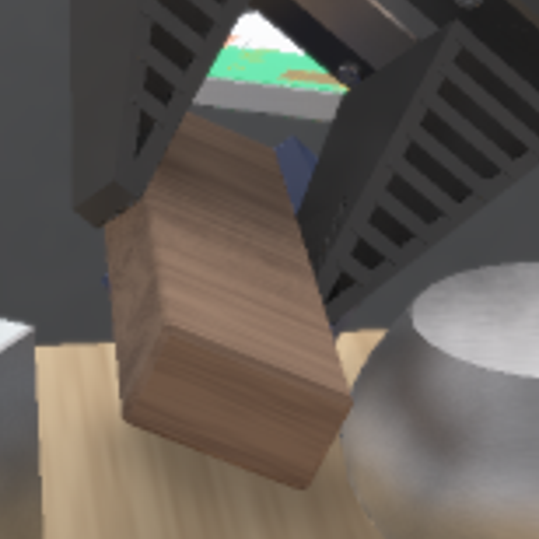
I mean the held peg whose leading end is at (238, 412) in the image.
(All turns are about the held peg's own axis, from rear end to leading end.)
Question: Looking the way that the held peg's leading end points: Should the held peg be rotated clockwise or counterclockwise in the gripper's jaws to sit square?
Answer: counterclockwise
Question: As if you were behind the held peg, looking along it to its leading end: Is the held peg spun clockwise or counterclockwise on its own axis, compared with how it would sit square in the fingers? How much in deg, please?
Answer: clockwise, 15 degrees
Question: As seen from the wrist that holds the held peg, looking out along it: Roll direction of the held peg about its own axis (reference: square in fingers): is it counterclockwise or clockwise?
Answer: clockwise
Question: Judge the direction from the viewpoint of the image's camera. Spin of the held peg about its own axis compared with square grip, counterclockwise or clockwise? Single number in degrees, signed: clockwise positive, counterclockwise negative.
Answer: -15
